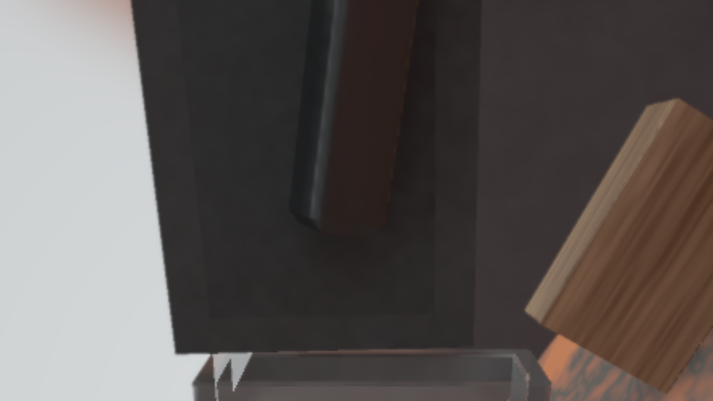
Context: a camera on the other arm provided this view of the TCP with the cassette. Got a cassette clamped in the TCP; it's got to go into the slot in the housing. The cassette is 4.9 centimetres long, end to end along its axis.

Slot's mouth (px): (371, 366)
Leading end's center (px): (326, 341)
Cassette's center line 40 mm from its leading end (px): (310, 37)
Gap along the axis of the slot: 0.0035 m
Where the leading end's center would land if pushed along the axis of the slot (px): (326, 364)
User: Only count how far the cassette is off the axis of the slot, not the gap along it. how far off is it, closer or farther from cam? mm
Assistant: farther, 1.4 mm
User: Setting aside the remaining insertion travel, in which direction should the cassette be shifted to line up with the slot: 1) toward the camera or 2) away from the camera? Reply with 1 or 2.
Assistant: 1
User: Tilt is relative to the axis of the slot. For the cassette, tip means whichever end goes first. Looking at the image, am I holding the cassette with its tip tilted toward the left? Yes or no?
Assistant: No
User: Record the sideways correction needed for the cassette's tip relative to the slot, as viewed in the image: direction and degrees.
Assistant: Left, 2°
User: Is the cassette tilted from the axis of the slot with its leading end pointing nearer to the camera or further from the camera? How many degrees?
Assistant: Nearer, 1 degree
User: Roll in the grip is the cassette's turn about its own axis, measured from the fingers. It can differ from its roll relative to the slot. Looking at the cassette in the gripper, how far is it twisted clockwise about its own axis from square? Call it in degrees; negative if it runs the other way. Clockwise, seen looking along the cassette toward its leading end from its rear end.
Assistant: +18
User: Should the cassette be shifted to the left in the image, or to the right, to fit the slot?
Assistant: It should be shifted to the right.
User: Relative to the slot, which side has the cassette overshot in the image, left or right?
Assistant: Left
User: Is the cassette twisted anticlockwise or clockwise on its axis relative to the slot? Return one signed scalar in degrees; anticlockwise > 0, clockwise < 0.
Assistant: 0
